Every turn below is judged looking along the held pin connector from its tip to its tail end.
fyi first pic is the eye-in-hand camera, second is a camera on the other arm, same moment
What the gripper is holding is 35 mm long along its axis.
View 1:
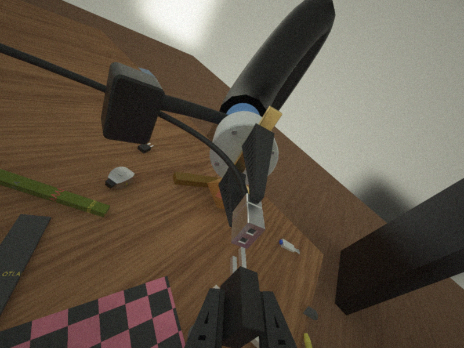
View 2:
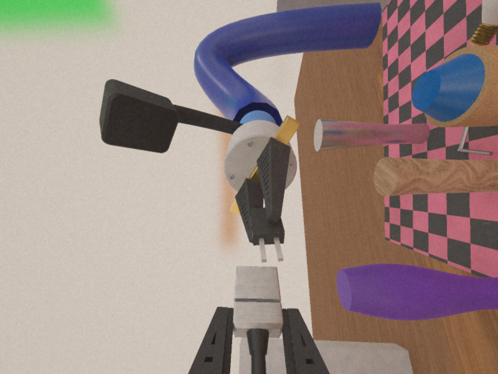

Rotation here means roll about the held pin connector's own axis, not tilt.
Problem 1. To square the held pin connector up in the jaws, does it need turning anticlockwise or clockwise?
clockwise
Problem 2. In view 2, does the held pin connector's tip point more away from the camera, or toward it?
toward
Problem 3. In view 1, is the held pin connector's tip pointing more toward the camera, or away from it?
away
